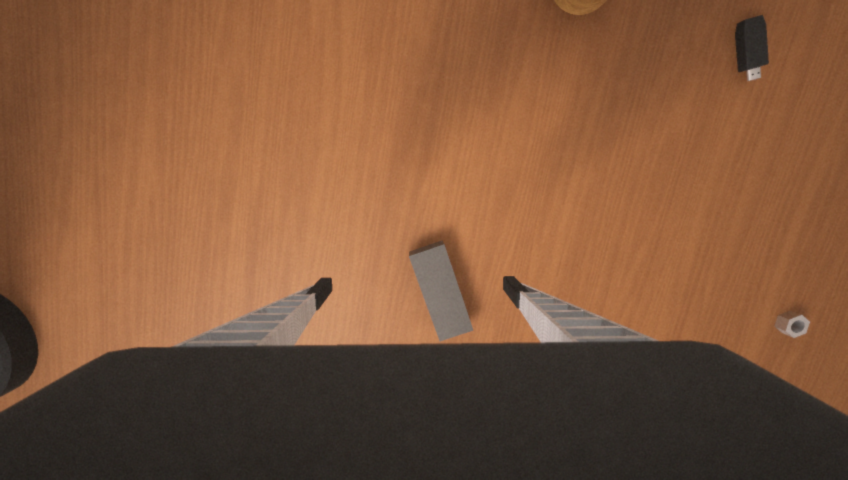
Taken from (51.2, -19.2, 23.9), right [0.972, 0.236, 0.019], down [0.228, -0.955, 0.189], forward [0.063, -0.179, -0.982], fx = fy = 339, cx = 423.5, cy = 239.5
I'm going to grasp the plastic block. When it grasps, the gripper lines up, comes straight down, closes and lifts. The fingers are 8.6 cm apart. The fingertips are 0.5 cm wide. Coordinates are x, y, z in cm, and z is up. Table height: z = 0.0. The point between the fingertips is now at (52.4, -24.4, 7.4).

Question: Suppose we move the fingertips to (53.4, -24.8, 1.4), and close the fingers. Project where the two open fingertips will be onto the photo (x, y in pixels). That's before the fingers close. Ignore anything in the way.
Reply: (367, 264) and (493, 263)

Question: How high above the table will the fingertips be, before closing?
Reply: 1.4 cm

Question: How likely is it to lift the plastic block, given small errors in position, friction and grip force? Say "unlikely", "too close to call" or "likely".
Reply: too close to call
